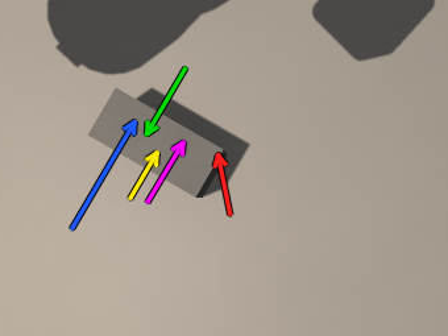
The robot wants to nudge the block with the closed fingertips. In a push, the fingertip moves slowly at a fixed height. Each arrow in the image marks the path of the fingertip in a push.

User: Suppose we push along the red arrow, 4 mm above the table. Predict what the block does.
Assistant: It slides, and turns counterclockwise by about 15° (seen from above).
